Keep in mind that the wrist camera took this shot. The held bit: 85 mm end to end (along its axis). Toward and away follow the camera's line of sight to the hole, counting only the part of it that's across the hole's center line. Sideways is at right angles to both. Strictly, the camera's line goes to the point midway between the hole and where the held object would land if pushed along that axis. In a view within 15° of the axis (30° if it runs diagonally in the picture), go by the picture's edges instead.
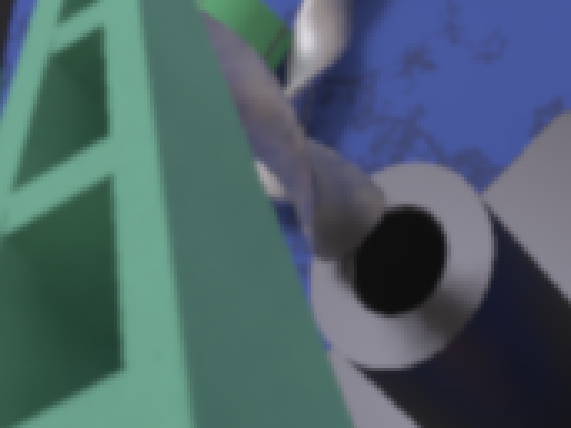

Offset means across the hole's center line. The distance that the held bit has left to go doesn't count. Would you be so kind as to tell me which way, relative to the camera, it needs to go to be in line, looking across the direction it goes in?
Toward the camera
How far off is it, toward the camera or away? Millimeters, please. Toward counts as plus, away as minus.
-6.3 mm
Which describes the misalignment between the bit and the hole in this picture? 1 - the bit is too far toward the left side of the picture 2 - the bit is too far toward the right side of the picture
1
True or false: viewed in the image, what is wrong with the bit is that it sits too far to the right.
False
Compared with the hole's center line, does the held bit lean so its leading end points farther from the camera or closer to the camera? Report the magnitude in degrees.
0°
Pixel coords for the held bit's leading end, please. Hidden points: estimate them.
(352, 226)
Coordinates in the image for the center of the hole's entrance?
(397, 258)
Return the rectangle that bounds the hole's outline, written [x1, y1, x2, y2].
[351, 207, 445, 313]
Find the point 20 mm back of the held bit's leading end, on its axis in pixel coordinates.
(261, 131)
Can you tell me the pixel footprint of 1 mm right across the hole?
8.8
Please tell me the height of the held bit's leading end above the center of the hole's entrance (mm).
2.0 mm
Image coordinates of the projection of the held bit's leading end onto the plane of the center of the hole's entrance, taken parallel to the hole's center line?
(360, 235)
